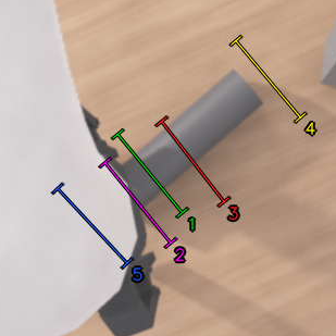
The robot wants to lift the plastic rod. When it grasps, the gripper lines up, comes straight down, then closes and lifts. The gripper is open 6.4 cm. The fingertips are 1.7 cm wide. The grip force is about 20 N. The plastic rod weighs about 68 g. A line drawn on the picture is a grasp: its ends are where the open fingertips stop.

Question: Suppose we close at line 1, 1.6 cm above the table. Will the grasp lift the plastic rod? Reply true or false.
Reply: true
